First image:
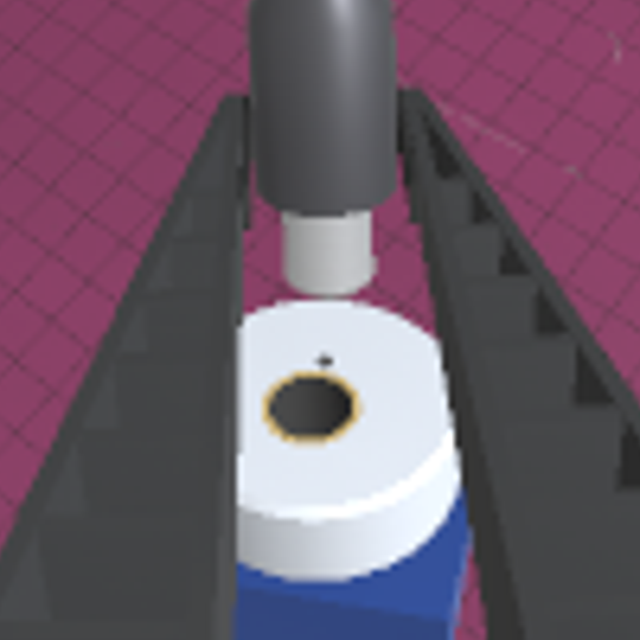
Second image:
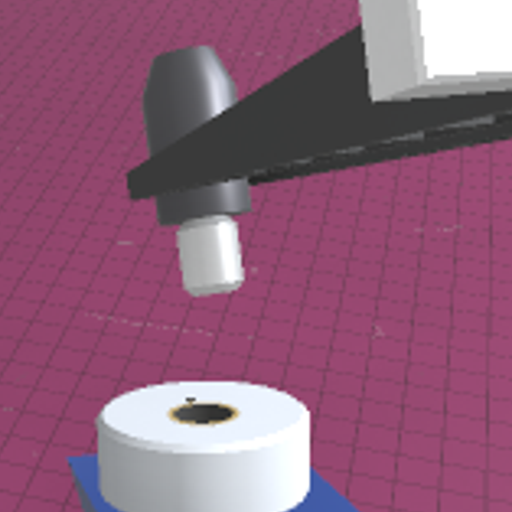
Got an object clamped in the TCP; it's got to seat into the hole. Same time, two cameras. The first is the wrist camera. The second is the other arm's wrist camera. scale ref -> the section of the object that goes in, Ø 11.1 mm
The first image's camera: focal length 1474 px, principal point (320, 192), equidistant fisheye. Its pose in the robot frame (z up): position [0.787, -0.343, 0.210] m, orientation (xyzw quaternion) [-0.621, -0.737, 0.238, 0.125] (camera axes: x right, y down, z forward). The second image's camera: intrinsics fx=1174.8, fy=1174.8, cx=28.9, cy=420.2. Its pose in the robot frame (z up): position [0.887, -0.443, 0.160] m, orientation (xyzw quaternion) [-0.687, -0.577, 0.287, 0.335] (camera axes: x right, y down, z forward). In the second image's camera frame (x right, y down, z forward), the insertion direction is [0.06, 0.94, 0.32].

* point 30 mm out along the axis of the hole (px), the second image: (200, 259)
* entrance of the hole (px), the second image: (203, 413)
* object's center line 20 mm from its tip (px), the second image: (200, 186)
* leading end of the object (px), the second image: (215, 293)
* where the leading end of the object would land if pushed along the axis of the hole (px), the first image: (335, 402)

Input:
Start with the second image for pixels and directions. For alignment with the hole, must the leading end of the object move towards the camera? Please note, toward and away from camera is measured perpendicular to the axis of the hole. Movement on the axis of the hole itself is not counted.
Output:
yes
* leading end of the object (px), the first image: (329, 284)
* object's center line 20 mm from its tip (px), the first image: (324, 140)

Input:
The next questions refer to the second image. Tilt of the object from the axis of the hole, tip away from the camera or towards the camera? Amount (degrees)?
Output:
13° towards

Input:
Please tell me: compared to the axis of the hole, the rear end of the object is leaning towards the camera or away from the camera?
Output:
away
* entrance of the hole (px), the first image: (311, 407)
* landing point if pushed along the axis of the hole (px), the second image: (216, 409)
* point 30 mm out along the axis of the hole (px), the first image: (300, 248)

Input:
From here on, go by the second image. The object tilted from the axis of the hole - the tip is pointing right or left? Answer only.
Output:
right

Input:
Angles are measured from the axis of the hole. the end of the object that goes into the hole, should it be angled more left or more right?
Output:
left

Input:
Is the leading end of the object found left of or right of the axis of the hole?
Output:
right

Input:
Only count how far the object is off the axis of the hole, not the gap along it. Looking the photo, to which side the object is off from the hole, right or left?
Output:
Right

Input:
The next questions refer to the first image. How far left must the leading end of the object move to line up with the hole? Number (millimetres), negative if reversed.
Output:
3.4
